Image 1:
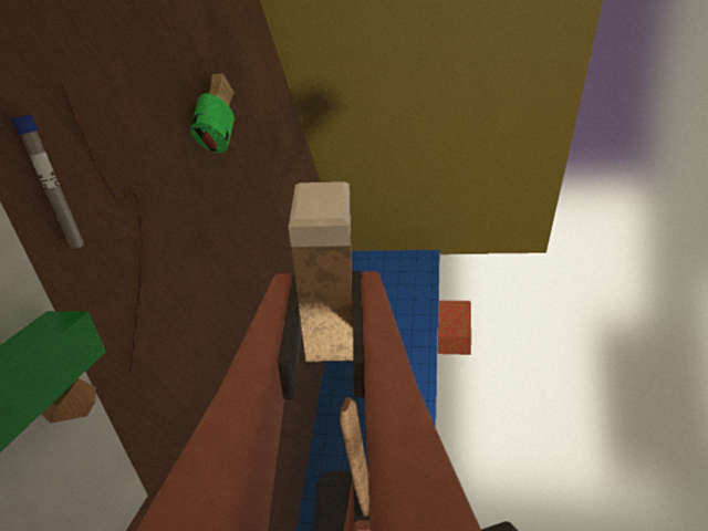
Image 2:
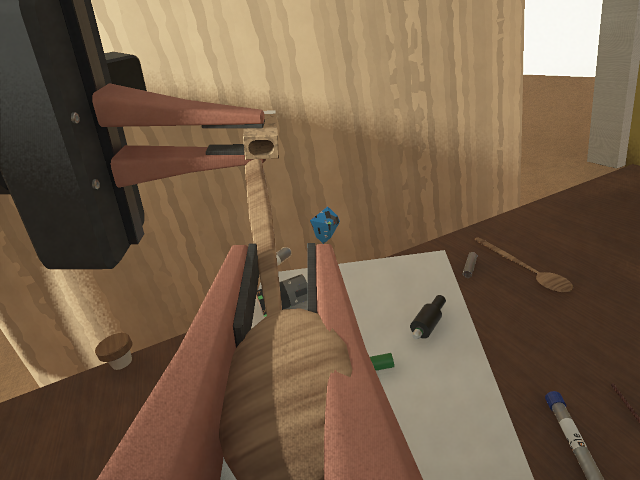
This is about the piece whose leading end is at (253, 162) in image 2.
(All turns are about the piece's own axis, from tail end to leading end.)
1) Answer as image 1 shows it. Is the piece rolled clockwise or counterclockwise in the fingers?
Clockwise
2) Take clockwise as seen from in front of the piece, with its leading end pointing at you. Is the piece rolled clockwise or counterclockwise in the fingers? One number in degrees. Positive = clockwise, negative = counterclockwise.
+22
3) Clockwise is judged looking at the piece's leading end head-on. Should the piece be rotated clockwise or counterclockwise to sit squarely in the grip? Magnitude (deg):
22° counterclockwise
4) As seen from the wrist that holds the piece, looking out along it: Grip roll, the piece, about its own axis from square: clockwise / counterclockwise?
Counterclockwise
